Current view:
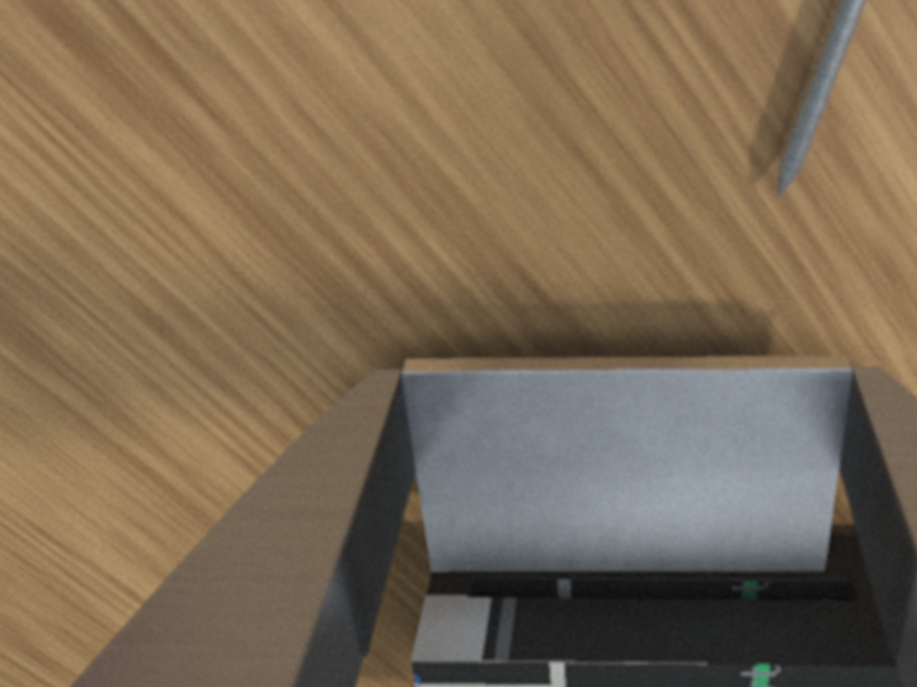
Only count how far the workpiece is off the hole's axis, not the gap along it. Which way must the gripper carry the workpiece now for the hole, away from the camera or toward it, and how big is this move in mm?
Away from the camera, 1.3 mm.

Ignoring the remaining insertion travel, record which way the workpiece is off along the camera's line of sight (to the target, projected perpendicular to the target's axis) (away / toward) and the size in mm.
Toward, 1.3 mm

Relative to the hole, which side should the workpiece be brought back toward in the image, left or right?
Right
